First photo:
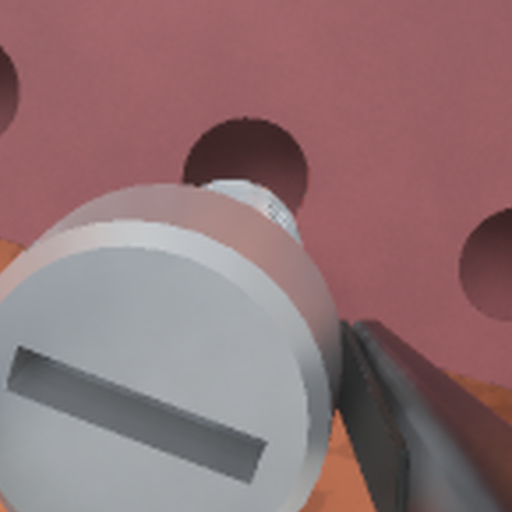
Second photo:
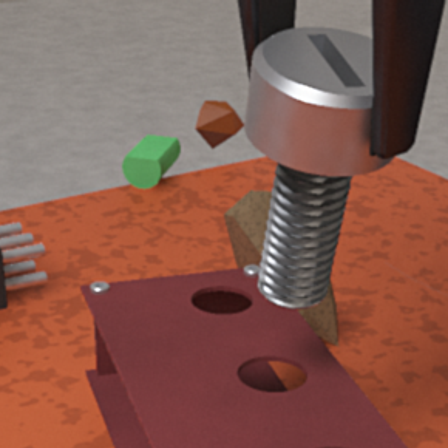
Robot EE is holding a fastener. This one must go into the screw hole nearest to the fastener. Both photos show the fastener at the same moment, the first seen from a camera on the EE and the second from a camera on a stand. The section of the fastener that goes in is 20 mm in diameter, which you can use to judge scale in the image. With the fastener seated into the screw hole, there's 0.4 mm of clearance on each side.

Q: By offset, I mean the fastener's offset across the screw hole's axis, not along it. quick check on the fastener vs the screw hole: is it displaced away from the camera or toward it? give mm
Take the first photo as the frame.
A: away from the camera, 1.5 mm
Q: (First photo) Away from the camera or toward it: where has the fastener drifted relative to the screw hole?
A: Away from it
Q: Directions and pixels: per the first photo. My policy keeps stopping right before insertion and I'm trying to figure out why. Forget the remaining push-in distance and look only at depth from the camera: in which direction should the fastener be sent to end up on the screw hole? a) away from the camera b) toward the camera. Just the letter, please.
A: b
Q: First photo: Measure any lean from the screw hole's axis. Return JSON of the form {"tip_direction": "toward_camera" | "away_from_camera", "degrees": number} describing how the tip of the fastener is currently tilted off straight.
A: {"tip_direction": "away_from_camera", "degrees": 6}
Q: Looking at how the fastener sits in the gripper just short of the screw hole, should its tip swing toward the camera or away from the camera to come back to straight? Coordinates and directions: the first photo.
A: Its tip should swing 6° toward the camera.
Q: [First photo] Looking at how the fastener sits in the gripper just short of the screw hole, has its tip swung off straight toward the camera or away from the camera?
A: Its tip has swung 6° away from the camera.
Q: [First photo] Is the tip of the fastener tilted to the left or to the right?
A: The tip is tilted to the right.
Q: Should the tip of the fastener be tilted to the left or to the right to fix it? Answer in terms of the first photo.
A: The tip should be tilted to the left.
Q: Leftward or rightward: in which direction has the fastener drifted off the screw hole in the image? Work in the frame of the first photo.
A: Leftward
